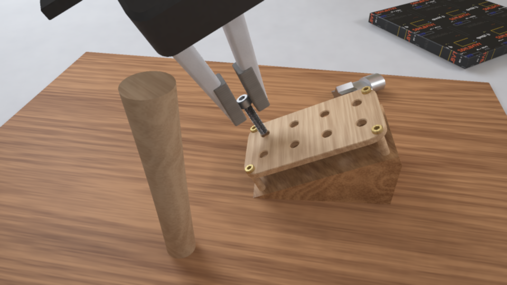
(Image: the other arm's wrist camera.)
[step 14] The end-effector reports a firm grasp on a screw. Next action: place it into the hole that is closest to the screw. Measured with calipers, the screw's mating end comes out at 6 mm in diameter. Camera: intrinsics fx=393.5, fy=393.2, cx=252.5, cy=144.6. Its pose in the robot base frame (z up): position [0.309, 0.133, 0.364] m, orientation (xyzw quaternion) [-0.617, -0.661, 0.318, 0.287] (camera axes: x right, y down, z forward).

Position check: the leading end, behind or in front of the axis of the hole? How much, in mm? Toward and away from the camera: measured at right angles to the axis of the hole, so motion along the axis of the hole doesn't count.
1 mm behind
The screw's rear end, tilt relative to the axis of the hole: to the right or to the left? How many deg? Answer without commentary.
3° left
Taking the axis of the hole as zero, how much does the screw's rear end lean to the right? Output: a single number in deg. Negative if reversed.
-3
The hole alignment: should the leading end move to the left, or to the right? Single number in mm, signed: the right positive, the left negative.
0
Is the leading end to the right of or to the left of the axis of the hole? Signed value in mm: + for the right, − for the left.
0
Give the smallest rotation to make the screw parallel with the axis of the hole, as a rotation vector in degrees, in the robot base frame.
[-2, -1, 0]
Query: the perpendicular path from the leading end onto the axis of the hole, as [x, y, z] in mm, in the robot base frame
[1.1, 0.5, 0.2]
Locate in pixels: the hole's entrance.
(265, 133)
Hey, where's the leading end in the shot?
(264, 132)
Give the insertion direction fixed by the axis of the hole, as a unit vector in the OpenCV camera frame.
[0.44, 0.72, 0.54]
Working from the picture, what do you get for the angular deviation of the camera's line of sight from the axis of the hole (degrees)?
58
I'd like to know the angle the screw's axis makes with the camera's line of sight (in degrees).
58
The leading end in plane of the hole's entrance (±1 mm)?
yes
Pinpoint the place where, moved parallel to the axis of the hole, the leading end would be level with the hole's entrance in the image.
(264, 133)
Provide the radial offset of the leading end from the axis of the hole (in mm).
1
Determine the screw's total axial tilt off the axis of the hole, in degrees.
3
